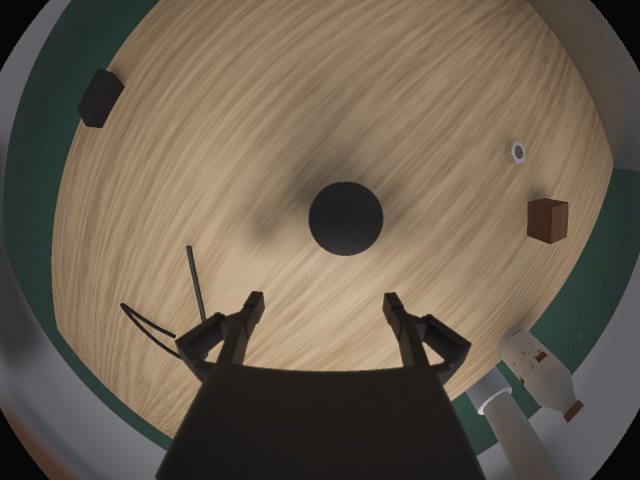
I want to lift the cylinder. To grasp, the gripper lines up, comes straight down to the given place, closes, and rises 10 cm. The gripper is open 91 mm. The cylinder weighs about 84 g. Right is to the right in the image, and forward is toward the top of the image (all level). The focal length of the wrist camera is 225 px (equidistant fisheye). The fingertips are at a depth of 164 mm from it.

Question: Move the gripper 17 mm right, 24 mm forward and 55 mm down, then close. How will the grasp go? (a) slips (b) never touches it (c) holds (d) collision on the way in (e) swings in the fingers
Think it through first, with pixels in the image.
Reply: Open fingertips: [293, 250] and [388, 250]
Their height above the table: 9 mm
Way in: clear.
The fingers overlap it by 22 mm from their tips.
They meet a corner or a slope.
That's too steep for friction to hold.
Answer: a

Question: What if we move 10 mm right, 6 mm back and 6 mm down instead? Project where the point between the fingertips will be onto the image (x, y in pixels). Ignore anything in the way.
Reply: [336, 305]

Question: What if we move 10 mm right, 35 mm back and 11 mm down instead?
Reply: [334, 330]

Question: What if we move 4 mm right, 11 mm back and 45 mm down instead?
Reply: [327, 288]

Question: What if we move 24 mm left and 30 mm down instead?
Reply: [296, 284]

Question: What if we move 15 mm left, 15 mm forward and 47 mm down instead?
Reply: [307, 262]

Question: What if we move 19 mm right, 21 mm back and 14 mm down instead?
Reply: [346, 315]
